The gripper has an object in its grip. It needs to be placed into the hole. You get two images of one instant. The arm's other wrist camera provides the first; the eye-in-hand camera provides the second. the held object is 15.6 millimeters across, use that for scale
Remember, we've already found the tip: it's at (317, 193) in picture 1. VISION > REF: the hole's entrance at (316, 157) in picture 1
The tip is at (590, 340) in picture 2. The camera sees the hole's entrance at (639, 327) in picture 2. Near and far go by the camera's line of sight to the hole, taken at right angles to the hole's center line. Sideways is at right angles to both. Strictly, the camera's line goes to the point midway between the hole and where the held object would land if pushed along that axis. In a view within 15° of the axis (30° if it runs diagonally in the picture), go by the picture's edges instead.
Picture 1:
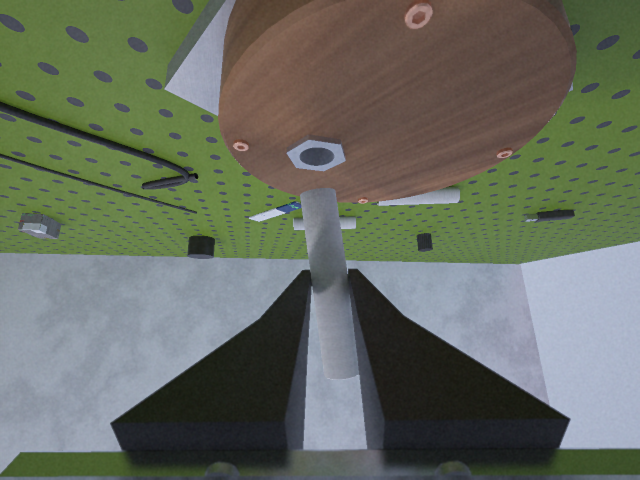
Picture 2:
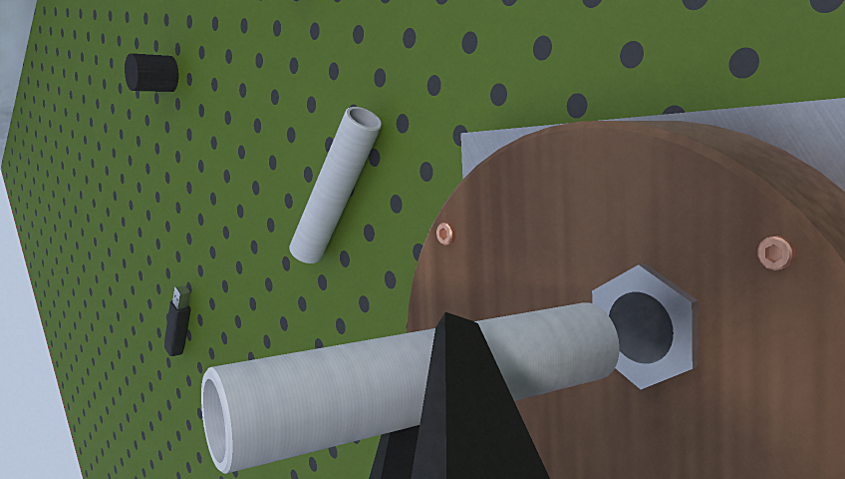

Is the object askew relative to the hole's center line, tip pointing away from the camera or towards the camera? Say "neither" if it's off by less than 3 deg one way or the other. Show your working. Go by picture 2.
If it were straight, the object would be seen about 38° from end-on
It's seen about 47° from end-on
Its tail end leans 47 - 38 = 9° away from the camera, so its tip points towards the camera
Answer: Towards
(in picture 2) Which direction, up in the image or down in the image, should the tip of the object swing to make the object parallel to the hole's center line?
Up
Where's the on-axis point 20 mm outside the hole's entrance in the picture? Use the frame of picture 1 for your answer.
(317, 198)
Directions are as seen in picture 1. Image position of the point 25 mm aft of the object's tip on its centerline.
(325, 249)
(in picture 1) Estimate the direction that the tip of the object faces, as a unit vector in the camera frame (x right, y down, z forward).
[-0.14, -0.98, 0.12]
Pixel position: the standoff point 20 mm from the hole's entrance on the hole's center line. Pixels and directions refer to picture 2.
(585, 347)
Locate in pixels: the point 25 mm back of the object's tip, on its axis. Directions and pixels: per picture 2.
(491, 361)
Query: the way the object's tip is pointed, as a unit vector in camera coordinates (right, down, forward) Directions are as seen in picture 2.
[0.86, -0.08, 0.51]
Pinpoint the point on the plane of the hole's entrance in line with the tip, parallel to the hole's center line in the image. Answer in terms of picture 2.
(636, 324)
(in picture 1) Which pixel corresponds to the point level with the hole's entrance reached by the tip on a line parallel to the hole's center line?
(317, 158)
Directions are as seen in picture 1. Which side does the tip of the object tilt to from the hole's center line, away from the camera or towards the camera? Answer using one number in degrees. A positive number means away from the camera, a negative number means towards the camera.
-9
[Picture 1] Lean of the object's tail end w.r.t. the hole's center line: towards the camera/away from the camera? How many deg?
9 deg away
